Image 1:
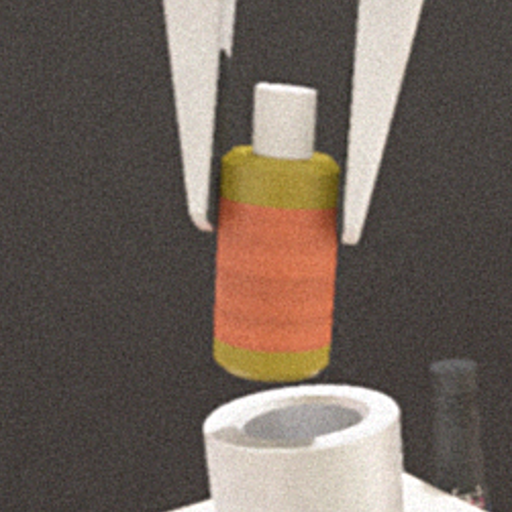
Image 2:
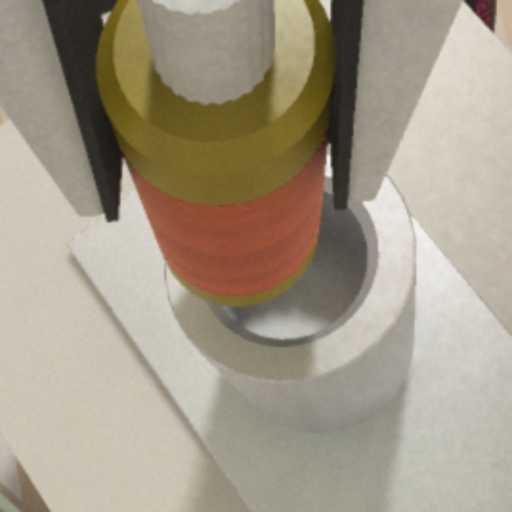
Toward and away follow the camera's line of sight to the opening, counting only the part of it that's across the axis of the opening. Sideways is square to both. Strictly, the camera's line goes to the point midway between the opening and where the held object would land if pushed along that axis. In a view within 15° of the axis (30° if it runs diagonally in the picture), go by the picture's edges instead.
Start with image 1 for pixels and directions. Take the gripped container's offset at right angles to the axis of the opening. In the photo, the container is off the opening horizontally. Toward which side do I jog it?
The right side
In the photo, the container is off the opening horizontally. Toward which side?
The left side
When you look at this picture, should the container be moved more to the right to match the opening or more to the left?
right
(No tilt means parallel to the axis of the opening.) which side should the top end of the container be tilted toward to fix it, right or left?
left
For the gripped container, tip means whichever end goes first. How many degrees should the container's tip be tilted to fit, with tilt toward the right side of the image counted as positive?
8°
